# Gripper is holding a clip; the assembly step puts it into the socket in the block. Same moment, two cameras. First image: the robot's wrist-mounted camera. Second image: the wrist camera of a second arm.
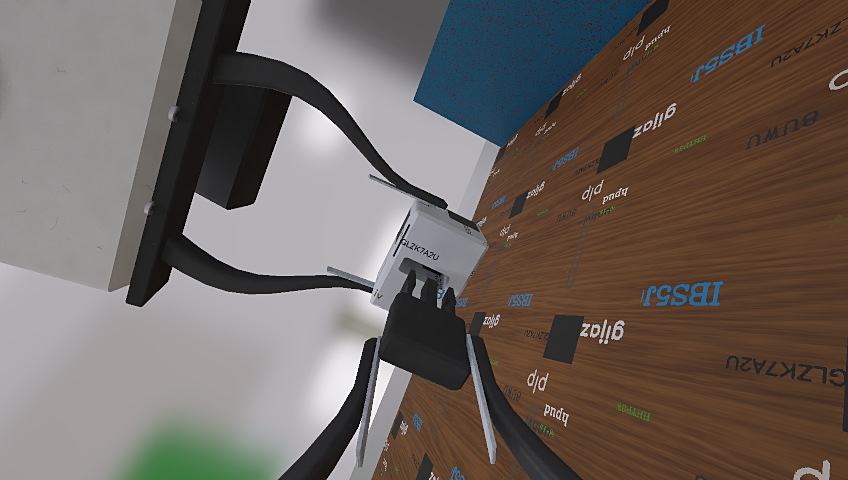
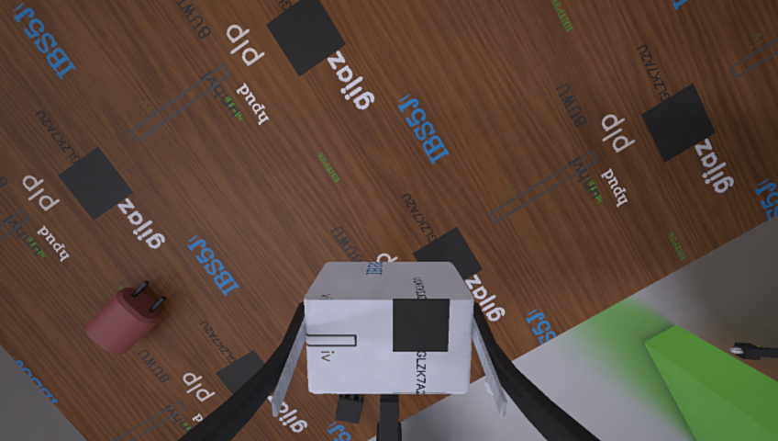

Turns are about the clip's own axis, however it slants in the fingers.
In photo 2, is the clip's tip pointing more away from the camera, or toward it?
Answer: toward
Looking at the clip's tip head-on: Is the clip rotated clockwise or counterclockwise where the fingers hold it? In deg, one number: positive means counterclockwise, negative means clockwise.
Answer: 27
